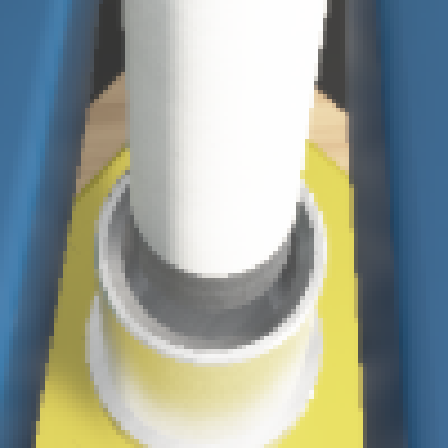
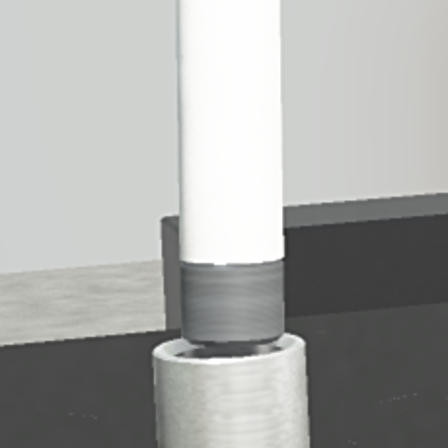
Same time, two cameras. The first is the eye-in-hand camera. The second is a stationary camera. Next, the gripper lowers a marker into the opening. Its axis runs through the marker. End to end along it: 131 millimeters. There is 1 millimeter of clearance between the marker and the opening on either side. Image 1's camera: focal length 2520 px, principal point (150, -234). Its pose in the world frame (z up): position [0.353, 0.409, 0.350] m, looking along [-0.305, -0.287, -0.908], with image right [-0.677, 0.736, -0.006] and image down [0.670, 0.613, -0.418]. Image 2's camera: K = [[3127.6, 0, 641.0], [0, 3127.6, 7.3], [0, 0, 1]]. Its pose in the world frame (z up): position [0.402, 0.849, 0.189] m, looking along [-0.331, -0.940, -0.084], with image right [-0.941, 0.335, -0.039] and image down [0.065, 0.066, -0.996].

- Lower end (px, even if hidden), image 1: (211, 236)
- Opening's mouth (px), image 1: (210, 247)
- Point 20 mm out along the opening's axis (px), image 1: (213, 195)
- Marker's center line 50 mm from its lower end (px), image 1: (221, 52)
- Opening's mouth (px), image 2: (228, 345)
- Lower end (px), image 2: (232, 340)
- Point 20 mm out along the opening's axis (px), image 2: (222, 219)
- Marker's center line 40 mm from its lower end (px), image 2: (229, 86)
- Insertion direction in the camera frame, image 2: [0.04, 1.00, 0.08]
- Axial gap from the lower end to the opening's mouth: 0.6 mm
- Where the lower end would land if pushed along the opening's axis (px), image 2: (233, 344)
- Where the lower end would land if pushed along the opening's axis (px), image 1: (211, 237)
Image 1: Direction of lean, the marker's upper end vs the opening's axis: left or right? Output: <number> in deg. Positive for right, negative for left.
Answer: 0.0
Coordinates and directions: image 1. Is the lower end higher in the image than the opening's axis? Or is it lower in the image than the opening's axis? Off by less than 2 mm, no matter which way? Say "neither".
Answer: neither
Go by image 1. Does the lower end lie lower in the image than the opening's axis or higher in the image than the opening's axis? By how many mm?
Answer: Higher, 1.0 mm
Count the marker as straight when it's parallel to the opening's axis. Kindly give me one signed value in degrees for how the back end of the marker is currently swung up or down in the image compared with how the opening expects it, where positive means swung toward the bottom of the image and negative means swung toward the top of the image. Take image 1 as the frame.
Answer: -3.4°
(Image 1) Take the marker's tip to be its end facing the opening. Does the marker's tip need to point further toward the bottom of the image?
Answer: No
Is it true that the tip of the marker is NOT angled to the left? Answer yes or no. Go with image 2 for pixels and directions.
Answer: no
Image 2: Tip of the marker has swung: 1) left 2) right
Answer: 1
